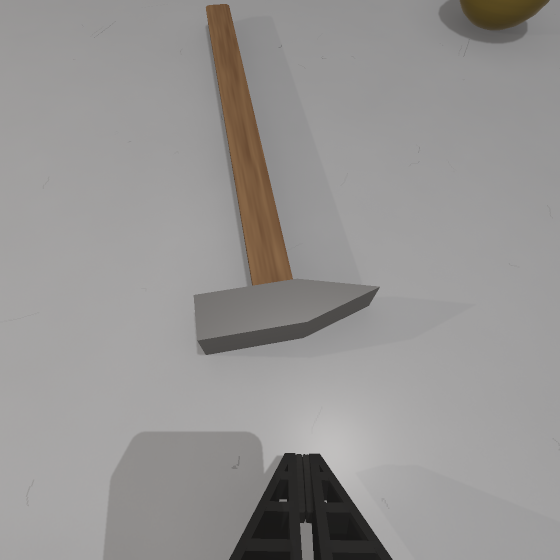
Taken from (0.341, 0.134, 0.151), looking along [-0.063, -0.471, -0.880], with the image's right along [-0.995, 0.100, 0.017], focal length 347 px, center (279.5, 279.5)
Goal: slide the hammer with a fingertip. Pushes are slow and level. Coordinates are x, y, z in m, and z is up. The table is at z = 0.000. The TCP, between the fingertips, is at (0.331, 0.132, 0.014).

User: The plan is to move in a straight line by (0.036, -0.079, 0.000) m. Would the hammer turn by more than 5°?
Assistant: Yes.

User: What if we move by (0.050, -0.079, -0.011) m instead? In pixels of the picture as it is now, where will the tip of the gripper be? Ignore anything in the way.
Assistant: (174, 286)
